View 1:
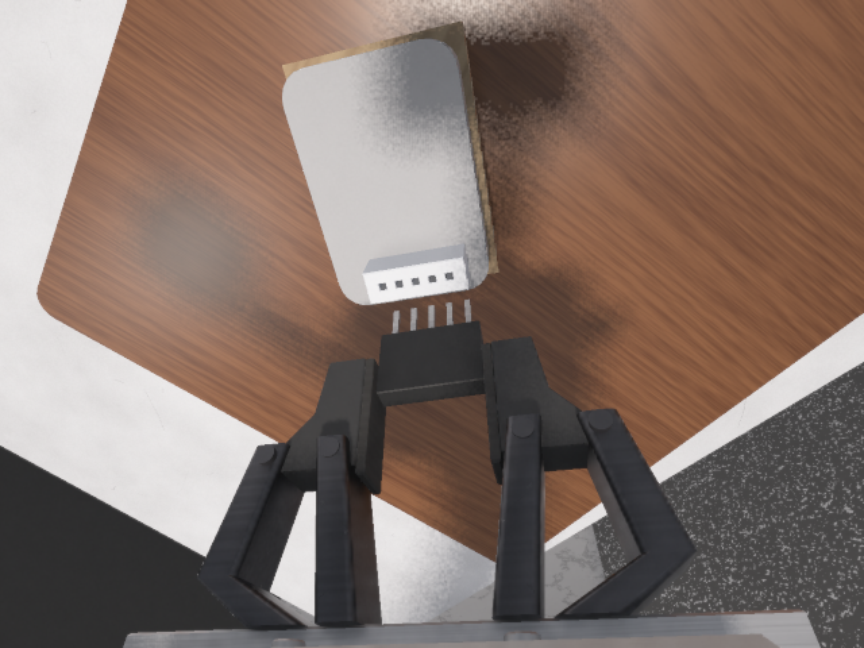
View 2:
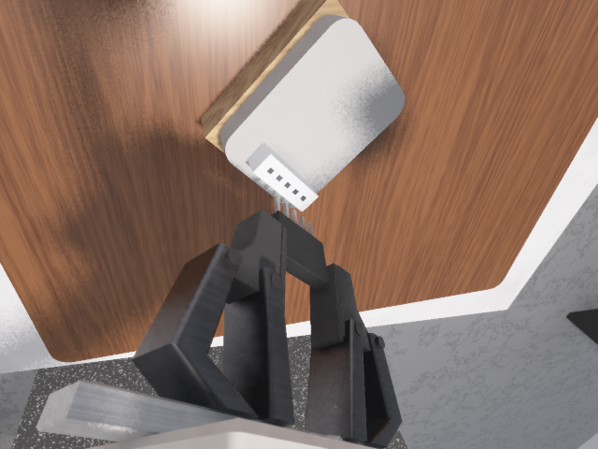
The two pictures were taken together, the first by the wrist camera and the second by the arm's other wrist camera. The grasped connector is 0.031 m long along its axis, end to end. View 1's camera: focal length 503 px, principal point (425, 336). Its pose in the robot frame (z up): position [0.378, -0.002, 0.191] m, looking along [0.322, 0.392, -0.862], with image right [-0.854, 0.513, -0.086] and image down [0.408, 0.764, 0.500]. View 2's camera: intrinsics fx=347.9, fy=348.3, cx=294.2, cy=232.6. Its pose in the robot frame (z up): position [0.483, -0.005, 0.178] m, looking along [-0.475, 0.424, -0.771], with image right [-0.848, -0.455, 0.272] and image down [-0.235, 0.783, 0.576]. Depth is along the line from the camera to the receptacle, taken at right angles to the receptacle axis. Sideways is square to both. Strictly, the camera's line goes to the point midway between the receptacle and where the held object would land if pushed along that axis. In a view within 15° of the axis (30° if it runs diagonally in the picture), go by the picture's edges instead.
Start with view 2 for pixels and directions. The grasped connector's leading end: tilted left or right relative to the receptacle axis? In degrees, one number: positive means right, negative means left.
15

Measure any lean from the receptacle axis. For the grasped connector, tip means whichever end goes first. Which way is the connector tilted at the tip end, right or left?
Right

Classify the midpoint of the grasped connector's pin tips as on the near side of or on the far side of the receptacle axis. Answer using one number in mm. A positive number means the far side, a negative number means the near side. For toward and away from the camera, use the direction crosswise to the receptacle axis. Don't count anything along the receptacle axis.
6

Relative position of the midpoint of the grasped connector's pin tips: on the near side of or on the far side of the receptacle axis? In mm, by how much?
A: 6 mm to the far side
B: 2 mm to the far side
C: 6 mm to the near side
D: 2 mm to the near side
A

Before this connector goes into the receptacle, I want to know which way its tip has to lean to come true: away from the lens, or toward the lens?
Away from the lens

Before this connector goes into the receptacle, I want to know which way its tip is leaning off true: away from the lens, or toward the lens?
Toward the lens

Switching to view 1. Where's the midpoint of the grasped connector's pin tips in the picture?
(431, 307)

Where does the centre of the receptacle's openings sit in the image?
(415, 281)

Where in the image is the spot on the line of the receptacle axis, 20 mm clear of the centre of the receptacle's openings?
(407, 312)

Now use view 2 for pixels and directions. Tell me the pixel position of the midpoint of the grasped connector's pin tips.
(293, 210)

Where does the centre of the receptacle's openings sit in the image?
(287, 185)

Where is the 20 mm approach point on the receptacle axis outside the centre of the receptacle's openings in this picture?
(301, 210)

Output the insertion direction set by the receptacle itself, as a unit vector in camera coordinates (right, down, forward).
[-0.27, -0.58, 0.77]

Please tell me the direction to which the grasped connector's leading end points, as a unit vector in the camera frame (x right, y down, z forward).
[-0.07, -0.75, 0.66]

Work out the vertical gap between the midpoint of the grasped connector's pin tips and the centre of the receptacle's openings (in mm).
10 mm

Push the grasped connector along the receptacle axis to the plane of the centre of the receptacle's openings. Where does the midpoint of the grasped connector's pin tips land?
(287, 199)

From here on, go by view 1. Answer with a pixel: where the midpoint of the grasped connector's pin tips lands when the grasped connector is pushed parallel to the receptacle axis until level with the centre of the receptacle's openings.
(434, 293)
